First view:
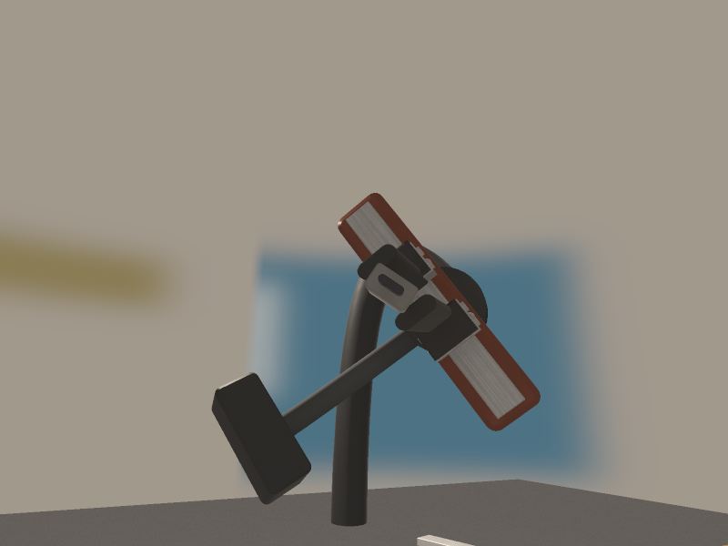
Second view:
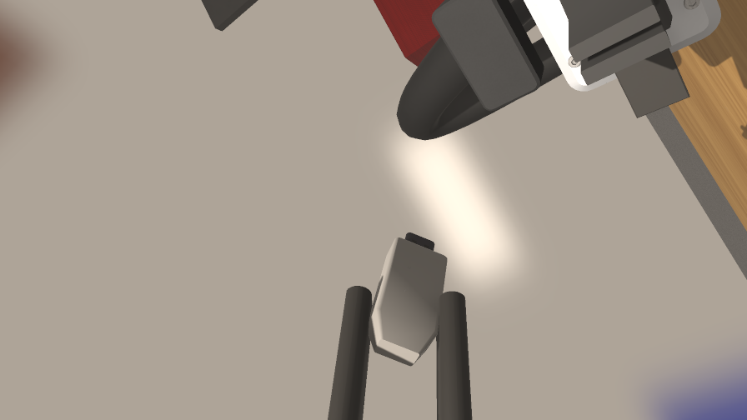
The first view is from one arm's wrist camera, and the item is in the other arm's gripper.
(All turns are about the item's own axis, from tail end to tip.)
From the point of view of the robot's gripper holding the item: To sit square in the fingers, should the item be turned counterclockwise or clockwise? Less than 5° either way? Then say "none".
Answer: Counterclockwise
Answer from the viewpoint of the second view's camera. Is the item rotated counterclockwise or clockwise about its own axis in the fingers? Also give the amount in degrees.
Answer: 19.2° clockwise
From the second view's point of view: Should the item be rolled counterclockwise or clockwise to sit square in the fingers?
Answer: Counterclockwise
